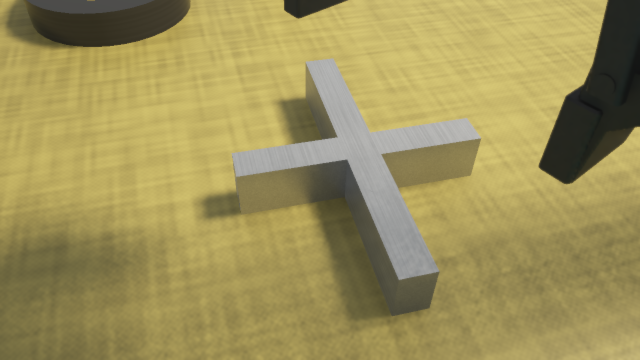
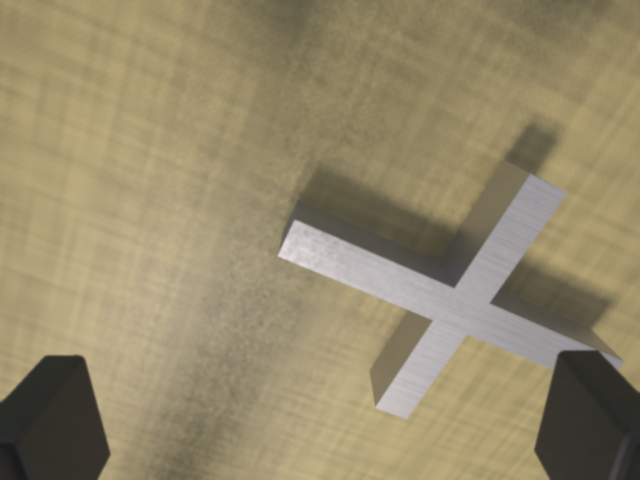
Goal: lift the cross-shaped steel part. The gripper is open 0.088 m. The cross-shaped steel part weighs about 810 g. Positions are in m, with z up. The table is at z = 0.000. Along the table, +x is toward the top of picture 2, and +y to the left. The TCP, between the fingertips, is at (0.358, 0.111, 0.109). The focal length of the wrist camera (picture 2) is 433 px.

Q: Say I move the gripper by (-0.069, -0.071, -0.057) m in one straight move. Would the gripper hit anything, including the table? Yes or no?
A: No

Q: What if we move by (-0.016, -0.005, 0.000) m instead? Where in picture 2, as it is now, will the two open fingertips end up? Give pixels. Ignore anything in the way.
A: (136, 465) and (549, 461)

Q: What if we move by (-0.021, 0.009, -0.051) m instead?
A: (159, 340) and (429, 338)

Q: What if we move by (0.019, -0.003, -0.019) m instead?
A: (136, 276) and (534, 272)
